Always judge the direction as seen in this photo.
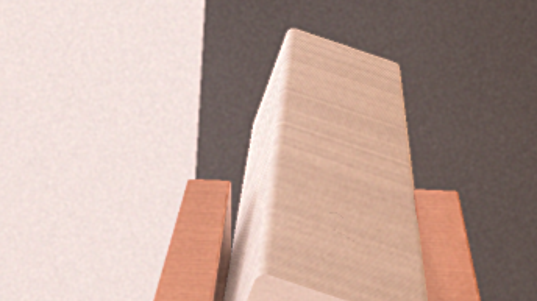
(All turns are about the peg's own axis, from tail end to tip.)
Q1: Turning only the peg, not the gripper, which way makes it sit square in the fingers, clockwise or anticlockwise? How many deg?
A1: 17° anticlockwise
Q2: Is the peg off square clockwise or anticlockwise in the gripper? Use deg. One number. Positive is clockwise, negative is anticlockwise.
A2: 17
